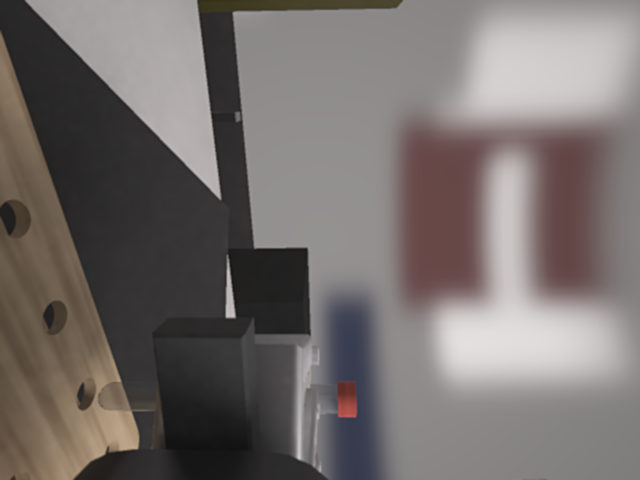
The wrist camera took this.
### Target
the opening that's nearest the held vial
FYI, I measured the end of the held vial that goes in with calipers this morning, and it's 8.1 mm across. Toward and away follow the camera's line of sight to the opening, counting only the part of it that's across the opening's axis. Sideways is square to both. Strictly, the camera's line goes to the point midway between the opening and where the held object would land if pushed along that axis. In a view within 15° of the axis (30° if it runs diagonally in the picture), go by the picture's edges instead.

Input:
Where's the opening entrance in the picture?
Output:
[86, 394]
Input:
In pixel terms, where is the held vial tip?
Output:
[100, 395]
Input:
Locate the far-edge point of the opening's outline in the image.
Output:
[95, 393]
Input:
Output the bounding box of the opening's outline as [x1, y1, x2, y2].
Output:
[76, 378, 96, 410]
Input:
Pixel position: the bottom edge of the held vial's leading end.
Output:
[99, 402]
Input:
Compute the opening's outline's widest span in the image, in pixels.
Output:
34
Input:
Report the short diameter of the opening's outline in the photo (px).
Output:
18
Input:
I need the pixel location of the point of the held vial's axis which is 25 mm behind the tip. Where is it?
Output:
[180, 396]
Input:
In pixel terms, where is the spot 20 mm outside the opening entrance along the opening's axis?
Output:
[147, 393]
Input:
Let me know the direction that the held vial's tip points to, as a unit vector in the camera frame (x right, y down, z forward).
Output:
[-1.00, 0.00, 0.04]
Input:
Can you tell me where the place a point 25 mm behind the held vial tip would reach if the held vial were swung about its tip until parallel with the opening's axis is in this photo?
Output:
[181, 394]
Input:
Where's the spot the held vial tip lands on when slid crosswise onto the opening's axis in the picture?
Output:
[112, 393]
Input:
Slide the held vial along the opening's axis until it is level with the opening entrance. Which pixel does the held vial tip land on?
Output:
[74, 396]
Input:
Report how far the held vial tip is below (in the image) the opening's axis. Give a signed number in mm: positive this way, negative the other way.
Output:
0.6
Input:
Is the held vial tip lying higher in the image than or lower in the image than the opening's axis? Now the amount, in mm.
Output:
0.6 mm lower
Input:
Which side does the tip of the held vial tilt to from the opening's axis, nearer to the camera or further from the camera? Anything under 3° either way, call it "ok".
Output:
ok
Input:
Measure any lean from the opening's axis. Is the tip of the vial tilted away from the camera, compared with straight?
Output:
Yes
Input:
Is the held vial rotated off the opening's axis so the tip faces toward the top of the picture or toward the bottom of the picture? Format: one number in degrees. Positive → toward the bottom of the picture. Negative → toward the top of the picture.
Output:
-1
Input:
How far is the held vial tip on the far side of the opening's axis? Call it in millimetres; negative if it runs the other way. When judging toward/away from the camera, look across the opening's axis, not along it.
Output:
-6.2
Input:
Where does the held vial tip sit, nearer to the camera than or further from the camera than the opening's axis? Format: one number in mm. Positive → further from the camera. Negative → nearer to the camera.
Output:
-6.2
